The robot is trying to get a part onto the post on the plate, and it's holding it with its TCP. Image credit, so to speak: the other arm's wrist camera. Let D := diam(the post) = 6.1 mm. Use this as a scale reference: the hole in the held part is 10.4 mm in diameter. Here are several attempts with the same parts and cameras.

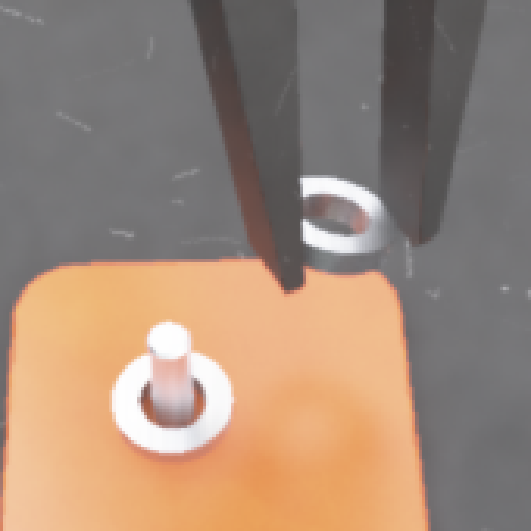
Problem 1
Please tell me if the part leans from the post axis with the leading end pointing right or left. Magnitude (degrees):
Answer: 10° left
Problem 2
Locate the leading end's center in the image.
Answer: (327, 238)
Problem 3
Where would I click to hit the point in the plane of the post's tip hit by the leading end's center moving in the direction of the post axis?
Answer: (324, 263)
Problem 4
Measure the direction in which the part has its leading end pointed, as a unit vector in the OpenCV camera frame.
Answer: [-0.21, 0.71, 0.67]

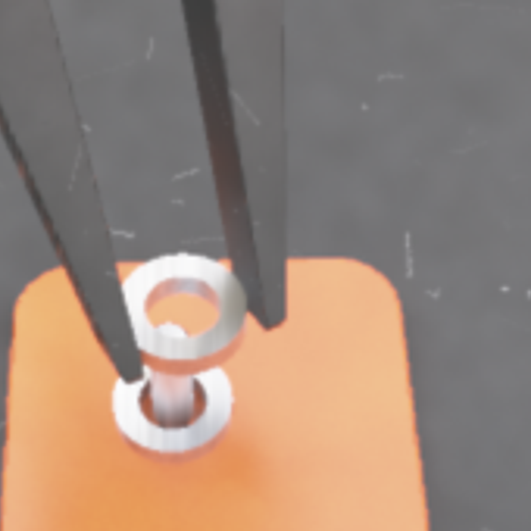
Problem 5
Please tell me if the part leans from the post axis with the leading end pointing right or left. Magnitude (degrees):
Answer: 1° left
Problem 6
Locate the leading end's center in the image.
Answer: (182, 324)
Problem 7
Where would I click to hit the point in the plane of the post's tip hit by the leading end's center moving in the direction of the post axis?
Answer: (182, 325)
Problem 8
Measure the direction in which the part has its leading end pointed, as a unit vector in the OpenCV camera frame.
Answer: [-0.04, 0.53, 0.85]

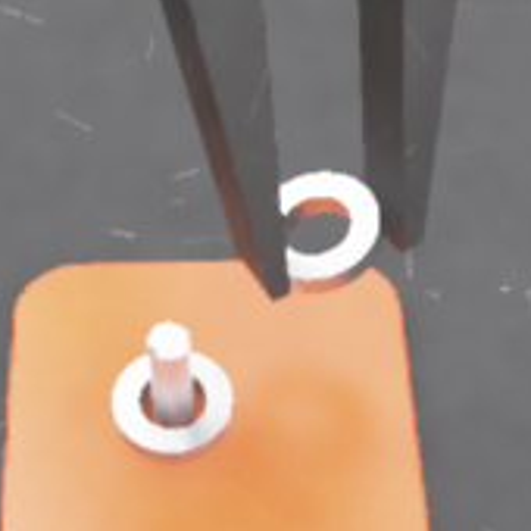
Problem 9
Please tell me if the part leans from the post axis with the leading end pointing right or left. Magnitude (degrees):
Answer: 15° right
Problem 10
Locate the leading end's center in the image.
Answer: (321, 242)
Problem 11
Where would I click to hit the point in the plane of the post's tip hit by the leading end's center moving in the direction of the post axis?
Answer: (320, 252)
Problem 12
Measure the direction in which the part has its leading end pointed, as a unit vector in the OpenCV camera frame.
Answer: [0.22, 0.44, 0.87]

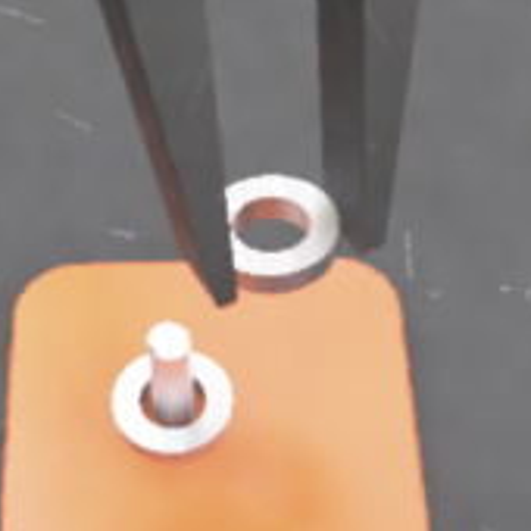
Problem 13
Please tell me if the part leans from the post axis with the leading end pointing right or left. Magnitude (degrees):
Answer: 2° right
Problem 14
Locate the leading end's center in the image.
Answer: (271, 246)
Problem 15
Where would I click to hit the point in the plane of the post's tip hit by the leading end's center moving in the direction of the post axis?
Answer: (269, 299)
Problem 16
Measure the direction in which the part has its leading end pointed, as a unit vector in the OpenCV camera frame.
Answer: [0.02, 0.59, 0.81]

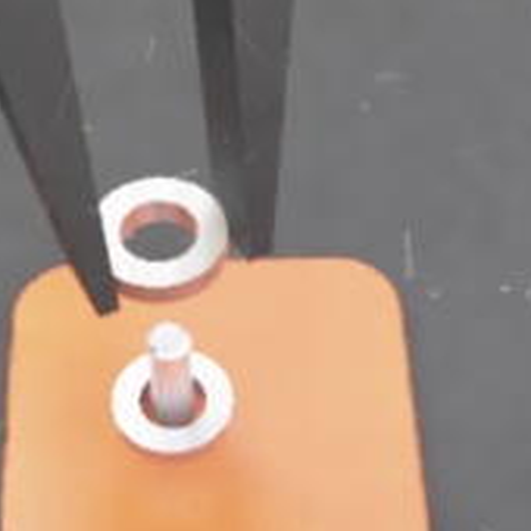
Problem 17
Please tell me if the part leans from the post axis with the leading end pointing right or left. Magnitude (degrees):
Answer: 1° right
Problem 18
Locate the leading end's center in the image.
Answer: (160, 251)
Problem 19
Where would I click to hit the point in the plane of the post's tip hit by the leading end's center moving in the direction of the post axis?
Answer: (164, 307)
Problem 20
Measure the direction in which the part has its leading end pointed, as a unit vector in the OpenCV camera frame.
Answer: [-0.02, 0.52, 0.86]

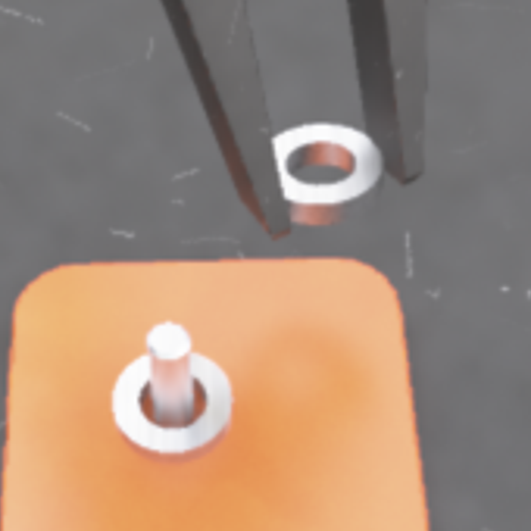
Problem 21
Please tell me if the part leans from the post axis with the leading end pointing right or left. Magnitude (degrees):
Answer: 4° right
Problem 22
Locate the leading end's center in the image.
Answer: (320, 186)
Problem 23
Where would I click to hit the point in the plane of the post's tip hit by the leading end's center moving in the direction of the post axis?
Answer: (319, 206)
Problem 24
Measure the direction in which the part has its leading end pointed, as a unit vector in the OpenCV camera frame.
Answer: [0.04, 0.65, 0.76]

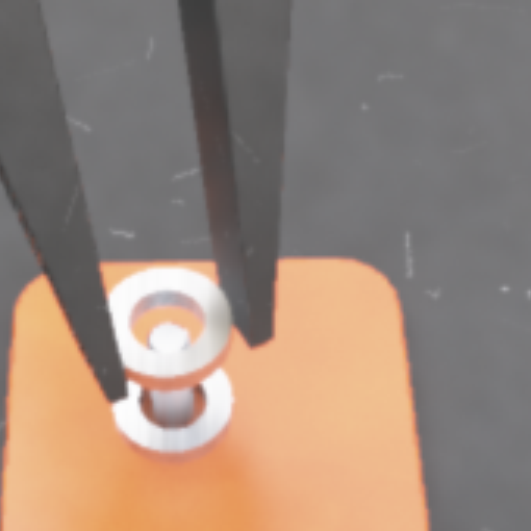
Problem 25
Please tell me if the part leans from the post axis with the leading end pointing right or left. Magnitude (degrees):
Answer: 0°
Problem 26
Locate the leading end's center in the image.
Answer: (167, 337)
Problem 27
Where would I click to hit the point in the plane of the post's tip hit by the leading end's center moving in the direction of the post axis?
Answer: (168, 338)
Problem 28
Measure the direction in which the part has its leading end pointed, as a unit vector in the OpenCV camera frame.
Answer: [-0.03, 0.50, 0.86]

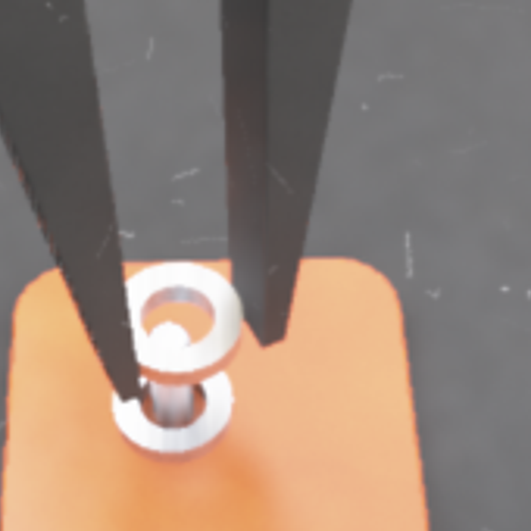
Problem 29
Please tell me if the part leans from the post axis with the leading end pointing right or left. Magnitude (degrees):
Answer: 1° left
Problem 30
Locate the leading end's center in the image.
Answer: (178, 333)
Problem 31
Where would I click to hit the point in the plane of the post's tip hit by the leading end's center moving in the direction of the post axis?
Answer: (178, 334)
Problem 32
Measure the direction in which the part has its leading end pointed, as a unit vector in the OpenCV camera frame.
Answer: [-0.04, 0.50, 0.86]
